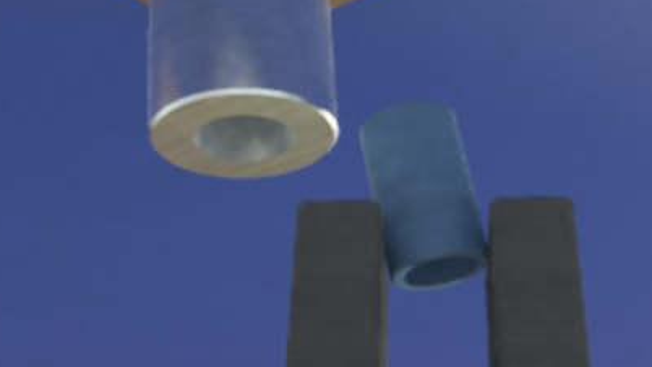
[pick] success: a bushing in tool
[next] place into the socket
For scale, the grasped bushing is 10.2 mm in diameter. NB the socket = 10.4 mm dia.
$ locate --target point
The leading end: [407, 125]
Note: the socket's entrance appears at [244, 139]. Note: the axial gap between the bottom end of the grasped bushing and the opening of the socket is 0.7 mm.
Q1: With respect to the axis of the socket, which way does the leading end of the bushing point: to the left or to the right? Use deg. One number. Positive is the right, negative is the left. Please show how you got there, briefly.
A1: Leading end at [407, 125]
10 mm back along its center line: [427, 211]
If it were straight, that would be at [415, 213]
The difference has a component of 11.5 px to the right
At about 9.82 px/mm, that's 11.5 / 9.82 = 1.2 mm
Its rear end leans asin(1.2 / 10) = 7° that way, so its leading end points to the left
Final answer: -7
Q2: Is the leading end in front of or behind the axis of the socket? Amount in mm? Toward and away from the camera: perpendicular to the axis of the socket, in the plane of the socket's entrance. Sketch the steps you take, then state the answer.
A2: Leading end at [407, 125], socket at [244, 139]
Gap along the axis ≈ 0.7 mm
Pushed straight in, it lands at [406, 119]
Its miss has a component of 11.3 px toward the viewer
Scale that way ≈ 4.49 px/mm
Offset = 11.3 / 4.49 = 2.5 mm
Final answer: 2.5 mm in front
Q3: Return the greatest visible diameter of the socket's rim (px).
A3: 100
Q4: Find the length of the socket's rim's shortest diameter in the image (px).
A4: 46
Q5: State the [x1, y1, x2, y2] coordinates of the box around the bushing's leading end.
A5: [359, 100, 454, 149]
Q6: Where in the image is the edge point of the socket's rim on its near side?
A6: [239, 115]
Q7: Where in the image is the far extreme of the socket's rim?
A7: [249, 161]
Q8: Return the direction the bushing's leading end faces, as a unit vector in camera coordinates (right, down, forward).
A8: [-0.21, -0.91, 0.36]
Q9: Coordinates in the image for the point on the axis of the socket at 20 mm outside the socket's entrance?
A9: [250, 319]
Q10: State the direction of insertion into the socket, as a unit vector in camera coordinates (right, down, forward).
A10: [-0.10, -0.92, 0.37]
